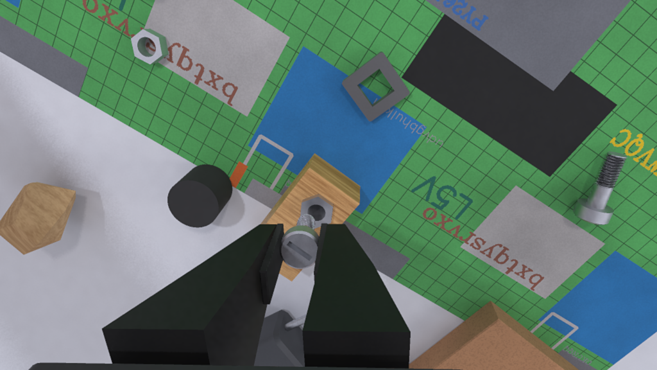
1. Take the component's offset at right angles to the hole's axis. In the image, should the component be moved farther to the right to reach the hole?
Yes

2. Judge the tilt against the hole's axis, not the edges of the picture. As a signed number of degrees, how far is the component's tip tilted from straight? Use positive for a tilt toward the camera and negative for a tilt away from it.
-9°

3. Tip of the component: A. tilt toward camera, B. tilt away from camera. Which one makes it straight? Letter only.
A

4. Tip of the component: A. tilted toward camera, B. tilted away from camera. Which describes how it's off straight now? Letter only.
B

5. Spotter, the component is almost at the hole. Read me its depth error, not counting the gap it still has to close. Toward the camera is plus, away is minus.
-2.3 mm
